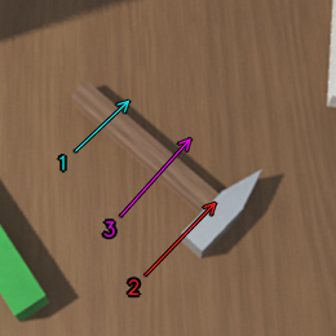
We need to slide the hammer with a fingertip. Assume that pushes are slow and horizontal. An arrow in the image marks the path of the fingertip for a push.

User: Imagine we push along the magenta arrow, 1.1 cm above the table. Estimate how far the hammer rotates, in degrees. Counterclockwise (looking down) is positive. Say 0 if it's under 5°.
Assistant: -37
